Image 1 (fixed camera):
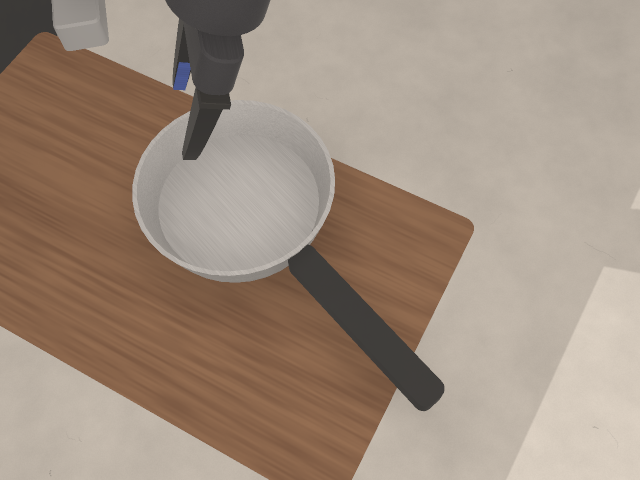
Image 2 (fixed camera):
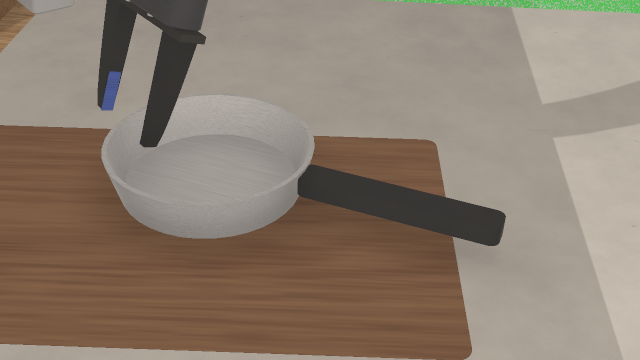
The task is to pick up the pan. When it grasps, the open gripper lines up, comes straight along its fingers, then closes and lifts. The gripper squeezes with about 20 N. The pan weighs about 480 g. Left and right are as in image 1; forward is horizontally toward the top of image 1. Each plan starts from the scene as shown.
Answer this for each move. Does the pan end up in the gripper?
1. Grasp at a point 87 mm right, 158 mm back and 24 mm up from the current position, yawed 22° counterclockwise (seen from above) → No.
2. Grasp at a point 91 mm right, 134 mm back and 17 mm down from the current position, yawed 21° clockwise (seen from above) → No.
